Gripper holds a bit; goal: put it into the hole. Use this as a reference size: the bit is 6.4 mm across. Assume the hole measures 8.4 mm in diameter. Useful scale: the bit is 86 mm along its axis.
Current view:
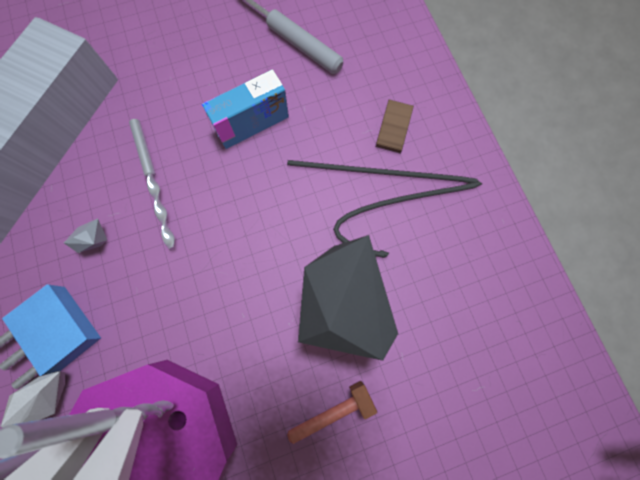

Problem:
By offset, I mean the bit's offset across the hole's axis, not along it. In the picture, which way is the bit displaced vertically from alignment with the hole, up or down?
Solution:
Up
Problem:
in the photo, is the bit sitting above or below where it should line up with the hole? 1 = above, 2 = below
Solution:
1
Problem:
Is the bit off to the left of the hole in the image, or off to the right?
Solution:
It's off to the left.
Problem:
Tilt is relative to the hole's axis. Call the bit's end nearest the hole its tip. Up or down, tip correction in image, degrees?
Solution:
Up 8°
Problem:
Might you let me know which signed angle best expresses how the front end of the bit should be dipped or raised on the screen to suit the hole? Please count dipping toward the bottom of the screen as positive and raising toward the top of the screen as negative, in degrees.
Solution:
-8°
